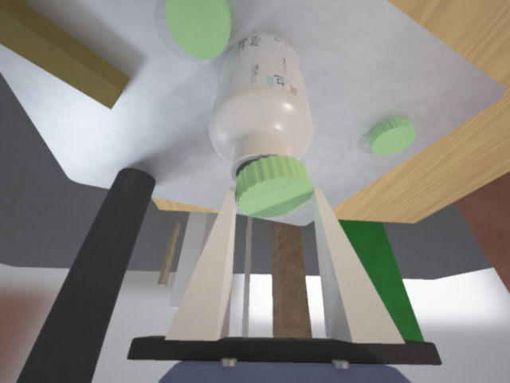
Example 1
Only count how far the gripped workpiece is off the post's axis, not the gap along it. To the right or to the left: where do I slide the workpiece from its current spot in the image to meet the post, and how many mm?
To the left, 6.5 mm
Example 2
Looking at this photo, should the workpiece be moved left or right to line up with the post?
It should be moved left.
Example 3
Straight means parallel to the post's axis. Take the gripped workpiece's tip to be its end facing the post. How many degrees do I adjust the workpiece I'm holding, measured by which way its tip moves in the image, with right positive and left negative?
10°
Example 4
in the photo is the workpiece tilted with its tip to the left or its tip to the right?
left
